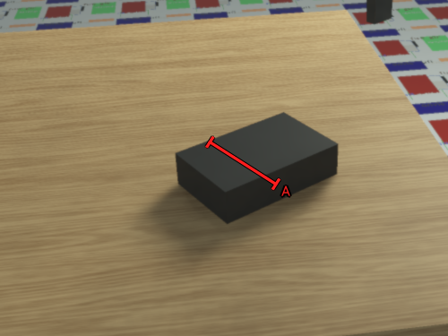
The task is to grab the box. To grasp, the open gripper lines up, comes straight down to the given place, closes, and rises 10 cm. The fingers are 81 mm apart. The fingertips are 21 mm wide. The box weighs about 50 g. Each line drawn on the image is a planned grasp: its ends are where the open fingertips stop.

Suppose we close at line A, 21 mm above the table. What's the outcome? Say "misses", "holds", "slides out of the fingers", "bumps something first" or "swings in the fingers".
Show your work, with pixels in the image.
Open fingertips: [209, 142] and [275, 184]
Way in: clear.
The fingers overlap it by 7 mm from their tips.
Width at the pads: 68 mm
Once gripped, the pads press on it head-on.
Weight: about 50 g
Center of mass: [257, 163], 15 mm horizontally from the middle of where it's gripped
The pads can hold that.
Answer: holds
